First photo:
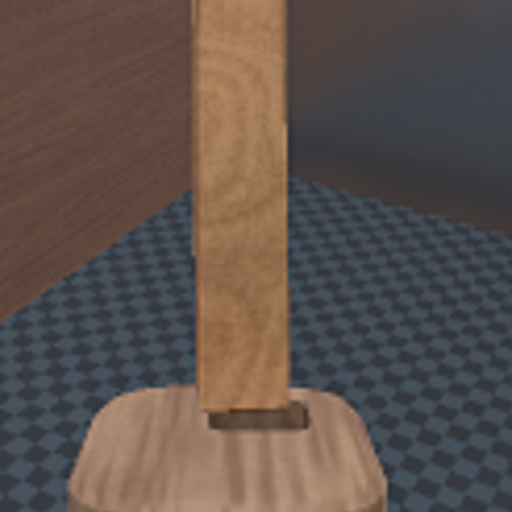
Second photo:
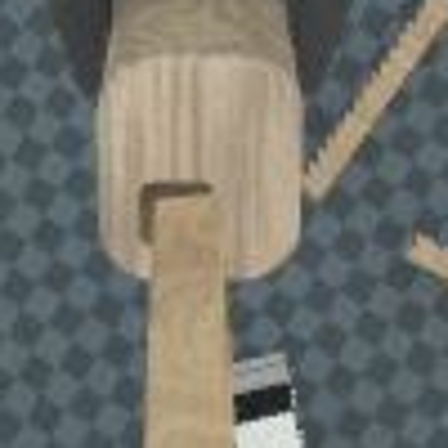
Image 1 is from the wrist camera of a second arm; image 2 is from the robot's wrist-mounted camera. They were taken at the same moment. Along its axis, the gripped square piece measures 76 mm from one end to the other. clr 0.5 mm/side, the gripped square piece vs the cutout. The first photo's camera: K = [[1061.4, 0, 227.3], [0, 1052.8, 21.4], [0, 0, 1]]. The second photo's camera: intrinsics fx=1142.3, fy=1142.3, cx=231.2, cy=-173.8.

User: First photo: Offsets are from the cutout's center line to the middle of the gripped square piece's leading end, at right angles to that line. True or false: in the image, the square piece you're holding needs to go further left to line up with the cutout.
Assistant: False

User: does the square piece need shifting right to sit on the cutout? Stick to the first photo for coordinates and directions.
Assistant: yes

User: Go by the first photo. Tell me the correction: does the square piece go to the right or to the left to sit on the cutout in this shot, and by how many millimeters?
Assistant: To the right, 1.6 millimeters
